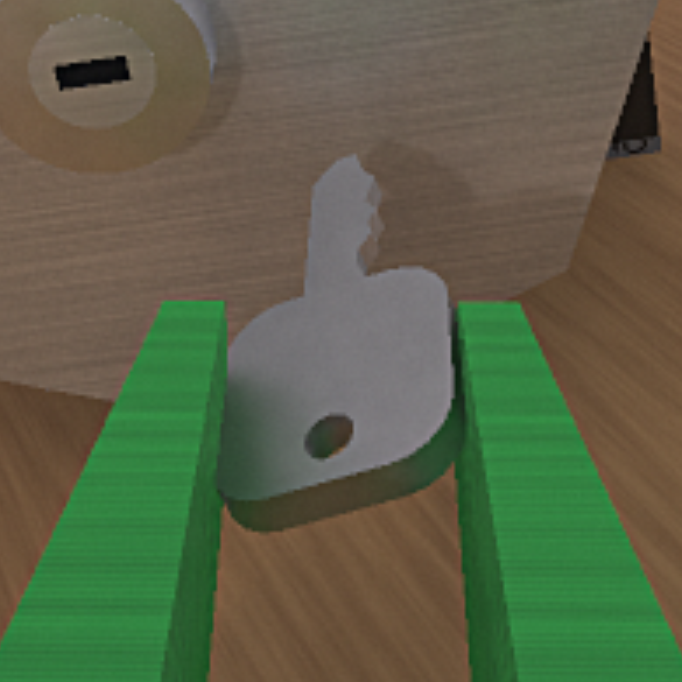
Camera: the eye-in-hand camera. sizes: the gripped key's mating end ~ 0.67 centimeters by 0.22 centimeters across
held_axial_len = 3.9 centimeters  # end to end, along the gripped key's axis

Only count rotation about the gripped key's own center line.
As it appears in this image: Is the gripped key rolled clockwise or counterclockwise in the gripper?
Counterclockwise
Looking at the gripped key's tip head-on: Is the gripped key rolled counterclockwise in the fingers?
No
